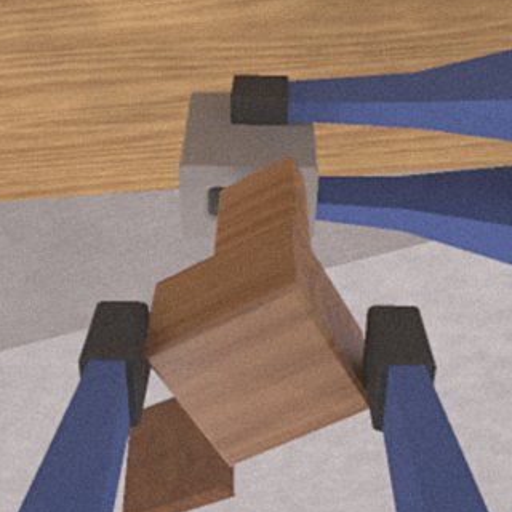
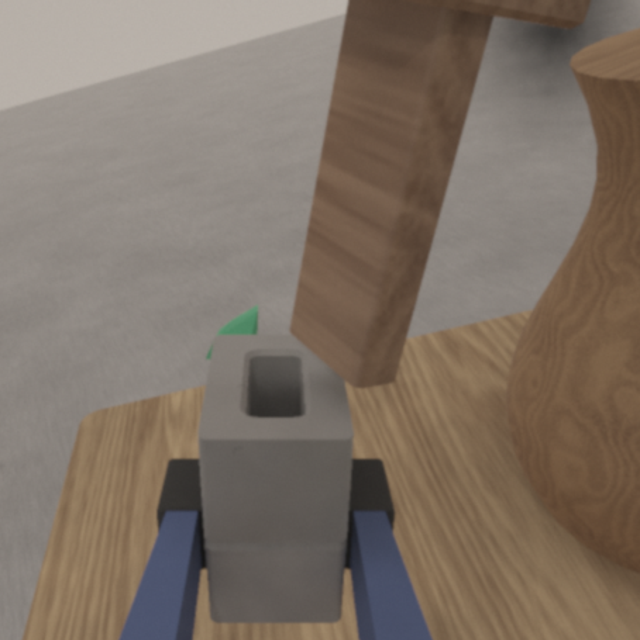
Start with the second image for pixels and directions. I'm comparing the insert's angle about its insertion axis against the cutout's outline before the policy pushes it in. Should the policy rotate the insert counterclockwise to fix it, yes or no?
No.

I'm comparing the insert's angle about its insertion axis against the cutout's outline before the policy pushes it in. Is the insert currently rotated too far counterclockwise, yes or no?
Yes.

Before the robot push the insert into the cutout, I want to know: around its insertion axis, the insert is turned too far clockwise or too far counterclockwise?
Too far counterclockwise

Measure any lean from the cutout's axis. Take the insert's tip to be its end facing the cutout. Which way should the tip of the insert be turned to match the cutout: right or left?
Right

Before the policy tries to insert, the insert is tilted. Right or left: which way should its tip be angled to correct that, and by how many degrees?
Right, 9 degrees

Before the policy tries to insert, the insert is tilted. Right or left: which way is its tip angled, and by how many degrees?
Left, 9 degrees

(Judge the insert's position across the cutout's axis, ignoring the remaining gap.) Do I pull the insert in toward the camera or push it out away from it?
Push it out away from the camera, 3.2 mm.

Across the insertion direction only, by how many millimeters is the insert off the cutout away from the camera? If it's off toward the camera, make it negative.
-3.2 mm

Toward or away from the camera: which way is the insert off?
Toward the camera

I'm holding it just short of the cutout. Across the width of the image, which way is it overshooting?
To the right.

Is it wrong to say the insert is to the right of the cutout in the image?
No

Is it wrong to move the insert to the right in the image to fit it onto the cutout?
Yes

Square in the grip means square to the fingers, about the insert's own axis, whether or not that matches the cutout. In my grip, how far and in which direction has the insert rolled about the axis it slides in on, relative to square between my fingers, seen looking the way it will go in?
30° counterclockwise
